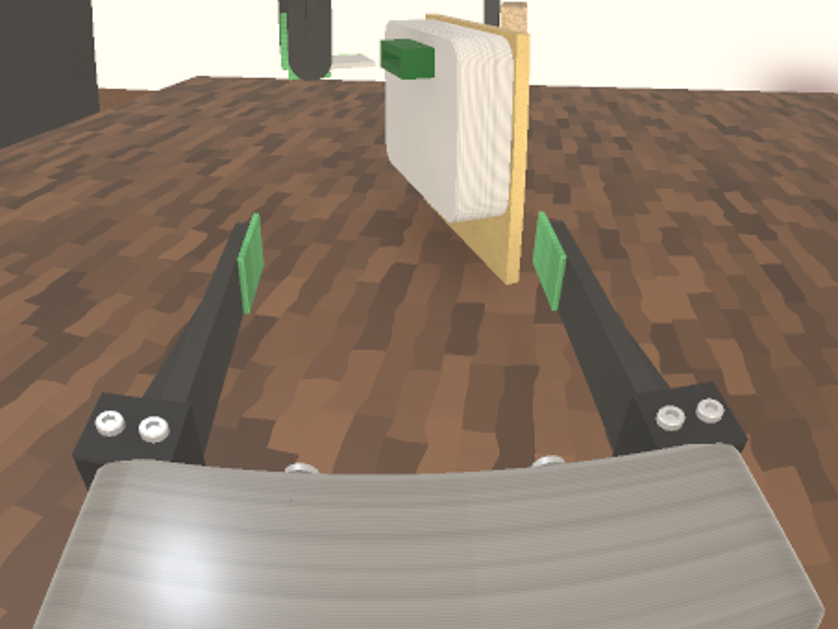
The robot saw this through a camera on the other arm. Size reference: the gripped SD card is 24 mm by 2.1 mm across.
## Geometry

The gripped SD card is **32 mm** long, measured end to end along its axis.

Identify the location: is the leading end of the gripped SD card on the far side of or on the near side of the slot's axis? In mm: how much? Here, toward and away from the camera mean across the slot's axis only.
Unclear from this view: probably between 5.0 mm to the near side and 8.0 mm to the far side. A closer look or another angle would help.

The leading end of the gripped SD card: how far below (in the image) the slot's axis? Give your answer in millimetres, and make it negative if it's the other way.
0.0

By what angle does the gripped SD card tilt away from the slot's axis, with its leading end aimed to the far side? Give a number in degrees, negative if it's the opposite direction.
0
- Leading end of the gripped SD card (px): (368, 59)
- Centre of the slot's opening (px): (390, 58)
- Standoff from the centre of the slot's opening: 9.9 mm
